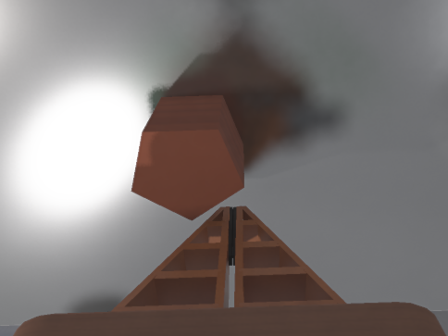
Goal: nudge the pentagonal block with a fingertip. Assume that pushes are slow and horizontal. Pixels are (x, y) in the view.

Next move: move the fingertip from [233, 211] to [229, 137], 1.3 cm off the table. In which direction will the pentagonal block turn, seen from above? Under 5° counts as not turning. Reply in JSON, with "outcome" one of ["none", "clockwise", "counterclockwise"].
{"outcome": "counterclockwise"}
